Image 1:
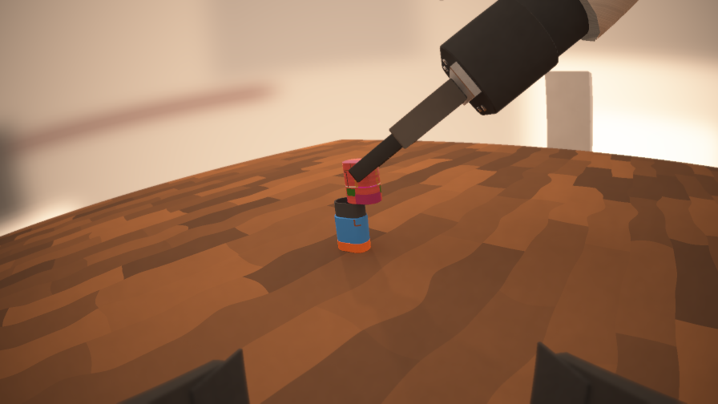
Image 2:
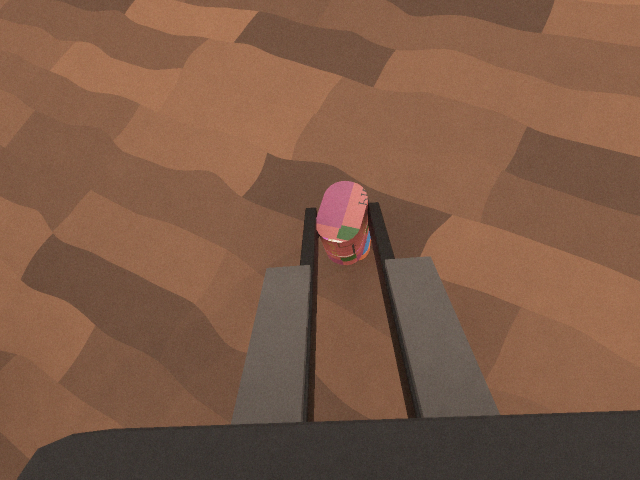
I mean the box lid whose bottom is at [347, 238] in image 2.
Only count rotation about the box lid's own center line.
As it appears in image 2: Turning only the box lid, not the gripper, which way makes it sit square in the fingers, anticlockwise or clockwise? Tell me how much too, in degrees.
19.6 degrees anticlockwise
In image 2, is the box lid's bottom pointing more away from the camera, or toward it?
away
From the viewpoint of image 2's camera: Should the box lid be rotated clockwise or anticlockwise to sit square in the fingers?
anticlockwise
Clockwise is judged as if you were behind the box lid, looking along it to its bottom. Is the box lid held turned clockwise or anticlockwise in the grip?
clockwise
